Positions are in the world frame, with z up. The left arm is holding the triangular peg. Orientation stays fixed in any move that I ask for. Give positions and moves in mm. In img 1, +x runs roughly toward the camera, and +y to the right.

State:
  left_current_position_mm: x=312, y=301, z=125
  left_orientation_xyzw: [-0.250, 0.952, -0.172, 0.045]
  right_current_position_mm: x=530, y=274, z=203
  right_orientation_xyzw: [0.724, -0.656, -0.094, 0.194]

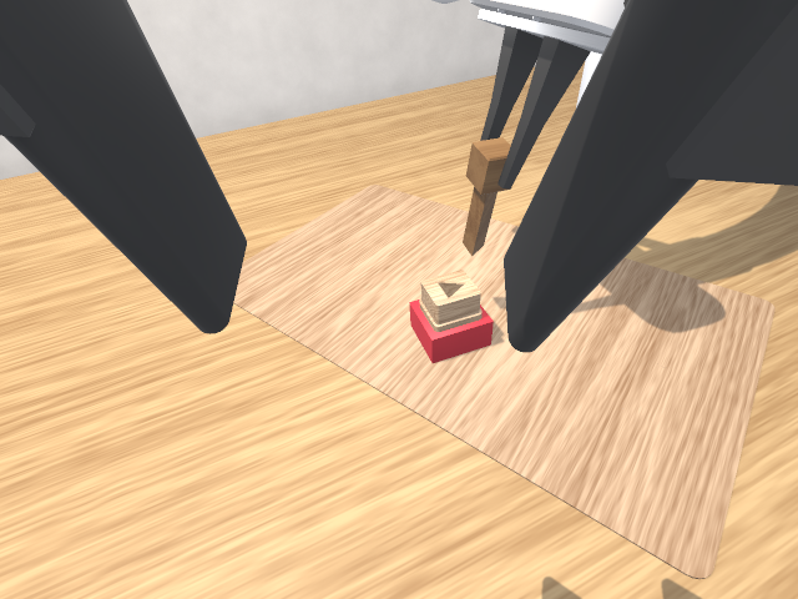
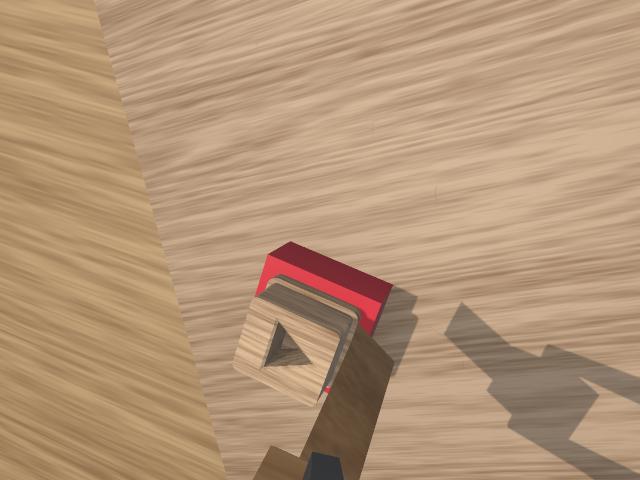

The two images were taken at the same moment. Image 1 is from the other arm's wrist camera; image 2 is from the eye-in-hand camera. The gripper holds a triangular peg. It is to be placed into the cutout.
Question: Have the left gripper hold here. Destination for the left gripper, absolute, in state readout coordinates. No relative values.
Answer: x=312, y=301, z=125
